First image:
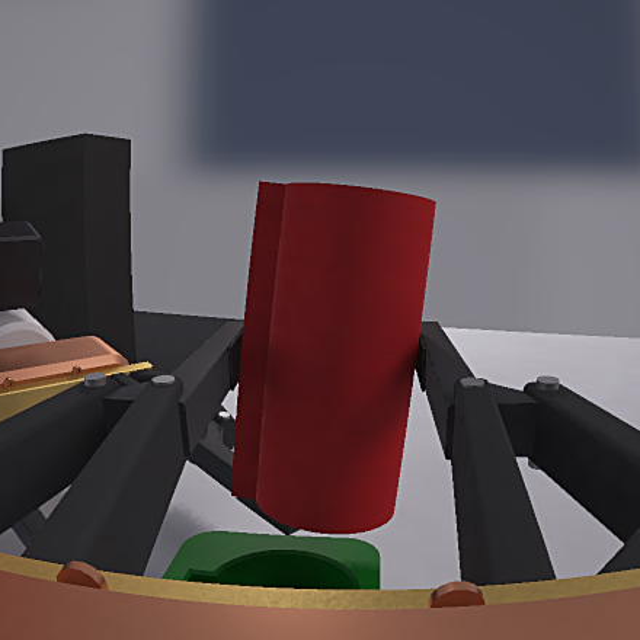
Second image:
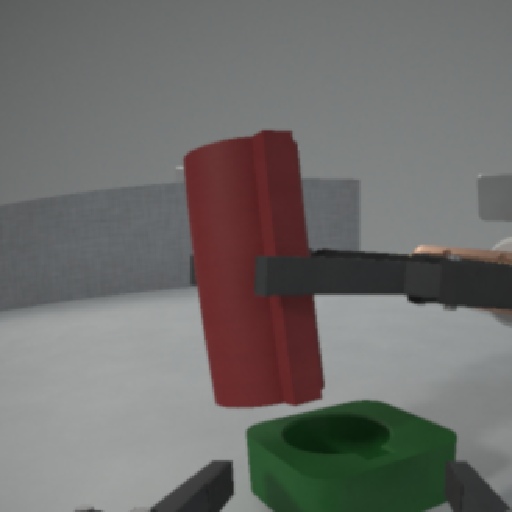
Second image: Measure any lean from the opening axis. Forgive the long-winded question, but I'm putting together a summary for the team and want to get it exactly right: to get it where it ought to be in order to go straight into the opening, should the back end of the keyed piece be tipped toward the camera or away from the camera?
Toward
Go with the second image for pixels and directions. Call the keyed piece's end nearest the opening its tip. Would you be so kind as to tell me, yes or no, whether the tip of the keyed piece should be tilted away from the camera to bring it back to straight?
Yes
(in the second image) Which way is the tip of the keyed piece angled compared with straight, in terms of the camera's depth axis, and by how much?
Toward the camera, 4°
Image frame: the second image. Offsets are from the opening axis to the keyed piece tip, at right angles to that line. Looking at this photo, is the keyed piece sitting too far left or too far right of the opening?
It's sitting too far left.
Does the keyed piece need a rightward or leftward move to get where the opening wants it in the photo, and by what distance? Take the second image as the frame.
Rightward, 24.4 mm
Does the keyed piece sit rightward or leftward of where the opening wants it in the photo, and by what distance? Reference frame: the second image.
Leftward, 24.4 mm
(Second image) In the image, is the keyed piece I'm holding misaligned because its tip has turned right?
Yes
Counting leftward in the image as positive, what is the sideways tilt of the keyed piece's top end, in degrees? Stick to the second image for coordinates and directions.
6°
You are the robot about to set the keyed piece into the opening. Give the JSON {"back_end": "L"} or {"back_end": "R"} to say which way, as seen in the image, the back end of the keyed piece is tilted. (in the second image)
{"back_end": "L"}
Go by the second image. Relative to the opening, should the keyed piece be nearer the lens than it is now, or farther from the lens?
Farther
